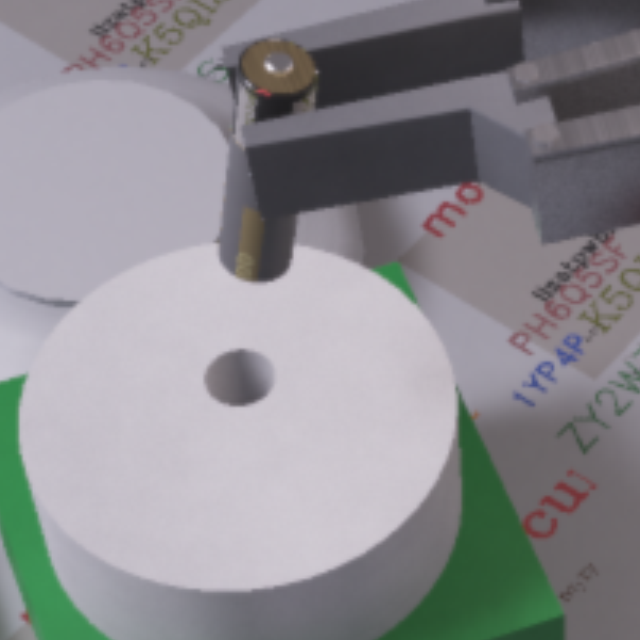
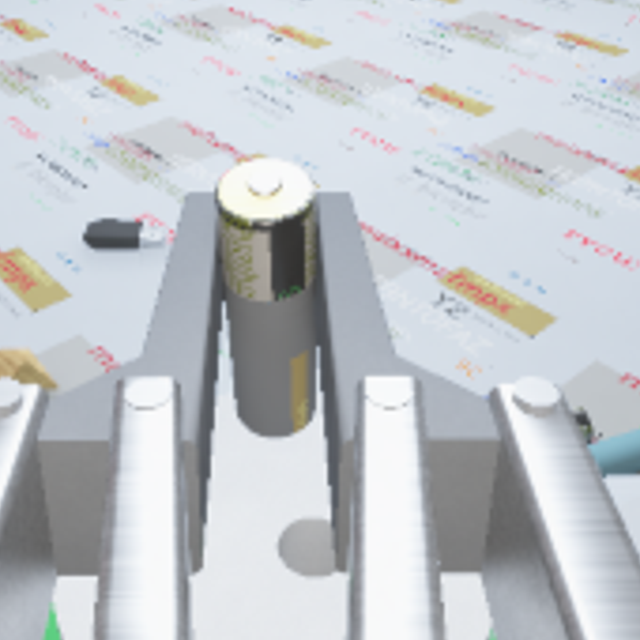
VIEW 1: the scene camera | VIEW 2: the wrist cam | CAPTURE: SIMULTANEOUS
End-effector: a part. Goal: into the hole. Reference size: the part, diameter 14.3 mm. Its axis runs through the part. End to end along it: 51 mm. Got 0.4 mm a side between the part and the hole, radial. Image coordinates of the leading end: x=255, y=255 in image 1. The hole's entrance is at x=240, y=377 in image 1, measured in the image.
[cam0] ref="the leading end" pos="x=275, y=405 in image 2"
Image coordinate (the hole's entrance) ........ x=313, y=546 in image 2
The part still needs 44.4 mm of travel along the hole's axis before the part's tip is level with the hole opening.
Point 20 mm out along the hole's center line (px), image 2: x=315, y=476

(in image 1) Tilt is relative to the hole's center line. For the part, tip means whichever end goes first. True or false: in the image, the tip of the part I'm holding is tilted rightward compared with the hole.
False

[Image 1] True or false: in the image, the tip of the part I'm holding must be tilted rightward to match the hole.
True
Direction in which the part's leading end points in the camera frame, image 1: [-0.18, 0.50, 0.84]

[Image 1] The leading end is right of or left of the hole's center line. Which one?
Right

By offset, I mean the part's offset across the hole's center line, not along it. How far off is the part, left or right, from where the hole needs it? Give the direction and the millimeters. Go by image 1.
6.7 mm right
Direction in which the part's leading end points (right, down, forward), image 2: [0.03, 0.77, 0.64]

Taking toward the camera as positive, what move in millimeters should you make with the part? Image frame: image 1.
-7.2 mm

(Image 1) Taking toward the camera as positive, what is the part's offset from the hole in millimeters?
7.2 mm
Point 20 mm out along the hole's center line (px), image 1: x=229, y=314
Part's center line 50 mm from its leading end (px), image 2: x=264, y=188
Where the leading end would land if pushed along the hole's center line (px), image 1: x=276, y=400
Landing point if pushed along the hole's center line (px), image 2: x=277, y=573

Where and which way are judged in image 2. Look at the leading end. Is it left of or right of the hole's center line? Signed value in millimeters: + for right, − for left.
-7.3

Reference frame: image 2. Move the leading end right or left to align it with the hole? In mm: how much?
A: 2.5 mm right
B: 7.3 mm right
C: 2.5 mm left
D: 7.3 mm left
B
